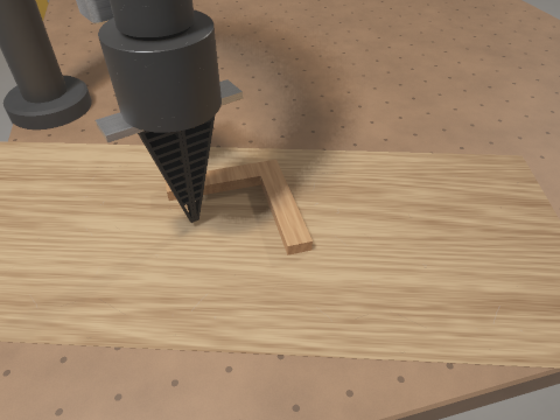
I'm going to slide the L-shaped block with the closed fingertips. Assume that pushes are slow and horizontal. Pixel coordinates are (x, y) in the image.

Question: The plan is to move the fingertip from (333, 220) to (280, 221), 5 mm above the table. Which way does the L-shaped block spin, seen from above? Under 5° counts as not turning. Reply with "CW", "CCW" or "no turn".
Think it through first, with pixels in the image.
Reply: In the image, it goes mostly left.
The center of mass is at (250, 193).
The push's line passes below the center of mass.
Pushing left, below the center of mass, turns it clockwise.
Answer: CW
